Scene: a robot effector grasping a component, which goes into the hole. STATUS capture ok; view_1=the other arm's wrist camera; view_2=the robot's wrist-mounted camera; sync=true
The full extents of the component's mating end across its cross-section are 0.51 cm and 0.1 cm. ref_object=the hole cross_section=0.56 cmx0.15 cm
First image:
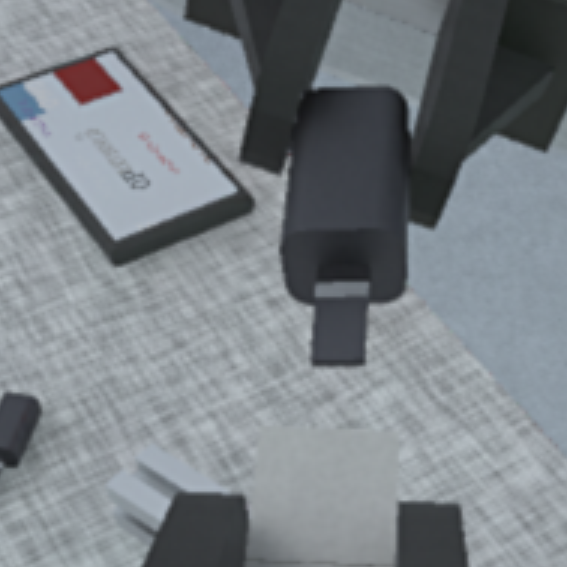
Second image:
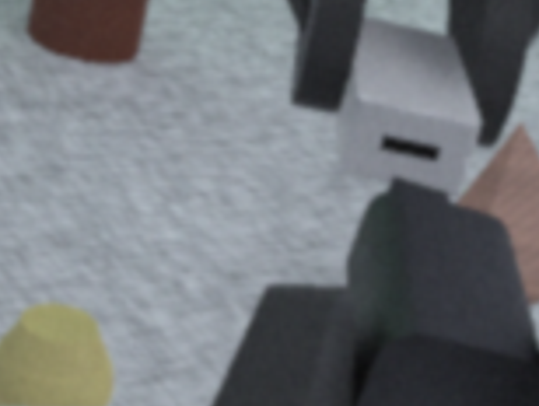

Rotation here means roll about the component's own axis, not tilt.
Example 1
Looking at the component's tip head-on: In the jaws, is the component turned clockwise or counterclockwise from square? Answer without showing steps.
counterclockwise

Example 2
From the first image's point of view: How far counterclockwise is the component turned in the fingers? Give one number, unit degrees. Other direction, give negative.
+20.3

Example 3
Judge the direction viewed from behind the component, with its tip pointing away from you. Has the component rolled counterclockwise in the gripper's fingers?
no
